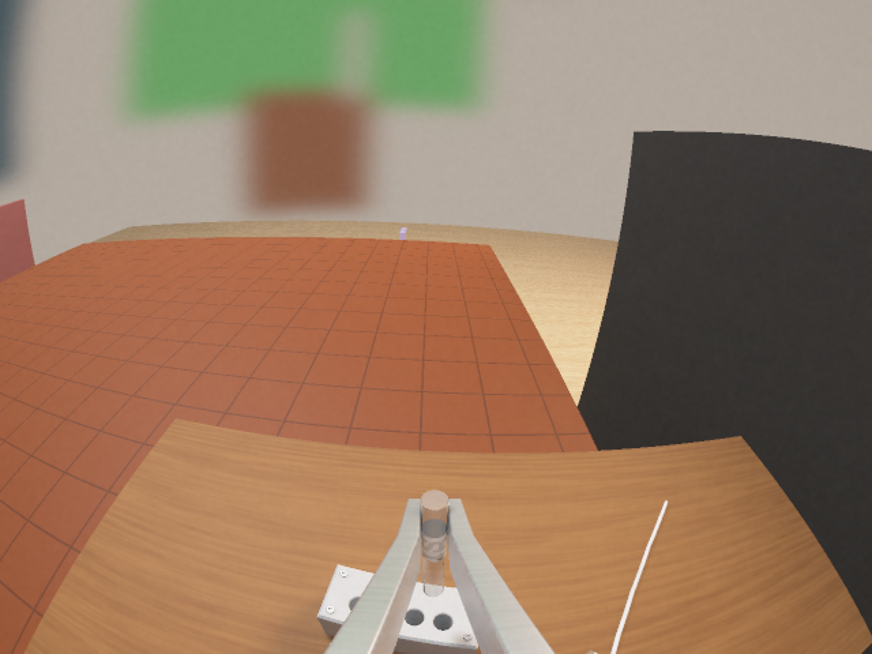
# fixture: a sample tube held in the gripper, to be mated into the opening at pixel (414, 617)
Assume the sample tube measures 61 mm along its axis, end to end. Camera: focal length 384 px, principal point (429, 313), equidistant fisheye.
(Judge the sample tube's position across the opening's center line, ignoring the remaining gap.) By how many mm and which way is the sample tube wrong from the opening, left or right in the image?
6.9 mm right
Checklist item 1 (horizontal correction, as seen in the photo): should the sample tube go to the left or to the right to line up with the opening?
Left
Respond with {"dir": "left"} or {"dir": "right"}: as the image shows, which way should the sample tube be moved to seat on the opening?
{"dir": "left"}
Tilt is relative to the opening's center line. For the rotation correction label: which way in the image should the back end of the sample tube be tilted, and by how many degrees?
Right, 3.3°
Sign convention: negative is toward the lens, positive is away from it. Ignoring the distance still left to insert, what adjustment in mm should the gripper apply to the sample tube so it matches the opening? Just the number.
-3.1
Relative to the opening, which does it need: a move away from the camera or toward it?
toward
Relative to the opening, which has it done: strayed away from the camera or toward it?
away
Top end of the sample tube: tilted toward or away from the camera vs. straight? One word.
away
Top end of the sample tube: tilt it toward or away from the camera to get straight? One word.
toward
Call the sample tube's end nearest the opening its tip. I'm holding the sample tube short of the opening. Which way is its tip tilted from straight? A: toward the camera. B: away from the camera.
A
